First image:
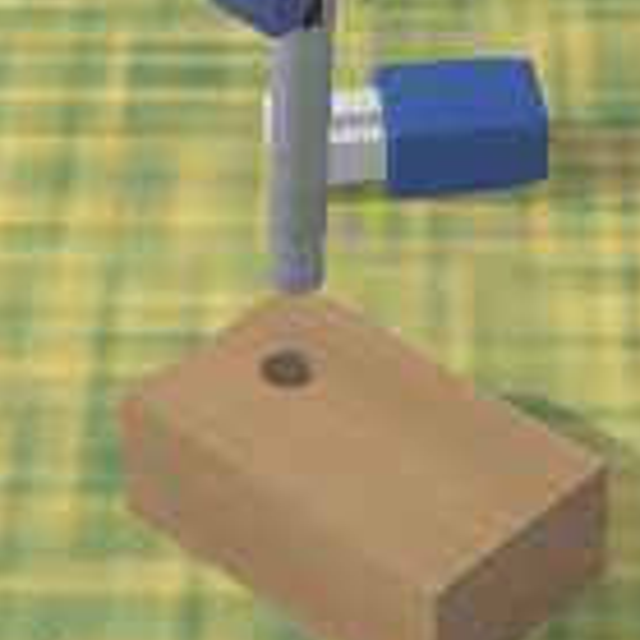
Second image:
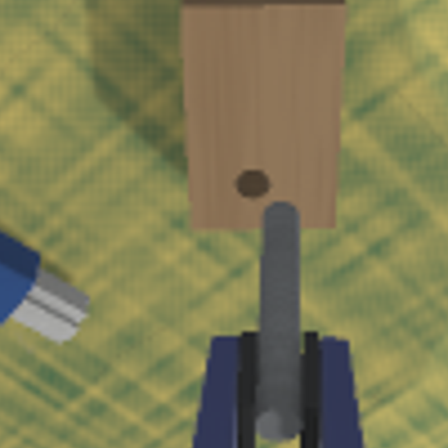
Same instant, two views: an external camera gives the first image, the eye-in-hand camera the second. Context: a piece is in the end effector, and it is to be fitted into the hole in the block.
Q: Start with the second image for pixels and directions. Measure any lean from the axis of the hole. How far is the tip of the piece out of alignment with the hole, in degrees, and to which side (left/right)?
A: 3 degrees, right
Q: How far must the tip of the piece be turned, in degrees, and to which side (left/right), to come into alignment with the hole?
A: 3 degrees, left
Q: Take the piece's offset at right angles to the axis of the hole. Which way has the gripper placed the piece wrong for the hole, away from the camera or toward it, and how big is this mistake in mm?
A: Toward the camera, 5.5 mm.
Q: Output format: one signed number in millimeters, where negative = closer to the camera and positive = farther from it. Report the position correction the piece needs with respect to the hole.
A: 5.5
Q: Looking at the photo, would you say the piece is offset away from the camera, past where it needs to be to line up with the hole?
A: No
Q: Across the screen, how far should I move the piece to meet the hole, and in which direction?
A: 4.8 mm to the left
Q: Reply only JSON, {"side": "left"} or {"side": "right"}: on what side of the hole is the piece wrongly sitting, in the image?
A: {"side": "right"}
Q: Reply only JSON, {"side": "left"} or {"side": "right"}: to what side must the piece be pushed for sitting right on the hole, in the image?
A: {"side": "left"}
